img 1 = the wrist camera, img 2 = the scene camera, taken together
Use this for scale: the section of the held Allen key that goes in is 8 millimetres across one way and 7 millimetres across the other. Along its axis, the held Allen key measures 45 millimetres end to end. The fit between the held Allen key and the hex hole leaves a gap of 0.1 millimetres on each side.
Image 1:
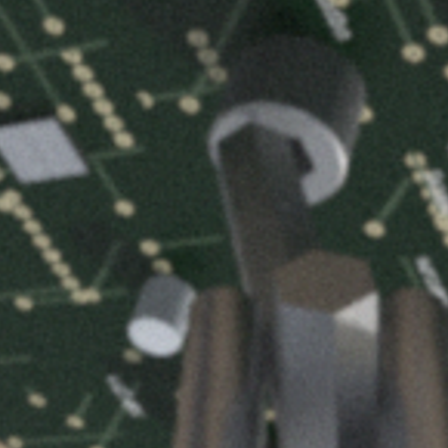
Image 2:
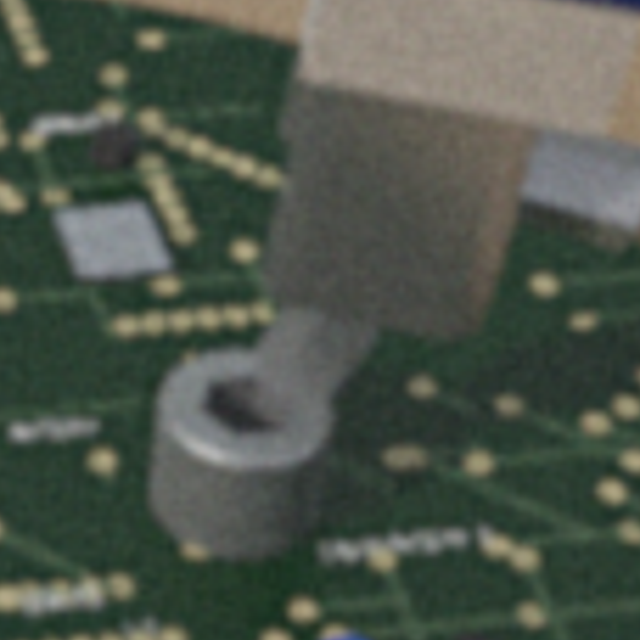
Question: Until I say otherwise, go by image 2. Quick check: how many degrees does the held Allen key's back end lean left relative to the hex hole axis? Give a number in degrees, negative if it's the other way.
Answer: -12
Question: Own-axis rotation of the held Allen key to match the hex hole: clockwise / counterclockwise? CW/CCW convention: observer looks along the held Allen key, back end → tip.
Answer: Counterclockwise
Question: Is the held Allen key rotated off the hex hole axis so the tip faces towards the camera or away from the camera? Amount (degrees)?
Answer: Away, 22°
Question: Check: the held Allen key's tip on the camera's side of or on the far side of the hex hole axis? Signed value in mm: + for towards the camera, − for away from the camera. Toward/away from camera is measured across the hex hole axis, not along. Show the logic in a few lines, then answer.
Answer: Image 2: tip at (298, 369), hex hole at (246, 405)
Image 1: tip at (251, 153), hex hole at (275, 158)
Let g be the gap along the axis, d the offset away from image 2's camera, and s the offset to the right in image 2
s ≈ 3.8 mm
In image 2 it looks 3.6 mm out along the axis: 0.75 g + 0.66 d = 3.6
In image 1 it looks -2.4 mm across the axis (right is positive): -0.97 d - 0.25 s = -2.4
Solving: g = 3.5 mm, d = 1.5 mm
So: -1.5
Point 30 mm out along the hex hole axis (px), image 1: (199, 395)
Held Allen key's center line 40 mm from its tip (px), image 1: (324, 422)
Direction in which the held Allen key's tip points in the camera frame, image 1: [-0.17, -0.53, 0.83]
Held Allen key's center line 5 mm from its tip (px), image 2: (315, 344)
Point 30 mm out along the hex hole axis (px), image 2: (283, 122)
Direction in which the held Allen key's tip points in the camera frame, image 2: [-0.11, 0.51, 0.85]
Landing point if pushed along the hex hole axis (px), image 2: (294, 400)
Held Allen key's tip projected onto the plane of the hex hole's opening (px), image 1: (259, 129)
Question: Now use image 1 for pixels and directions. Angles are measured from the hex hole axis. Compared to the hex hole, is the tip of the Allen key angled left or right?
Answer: Left.
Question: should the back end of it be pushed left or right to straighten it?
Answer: left
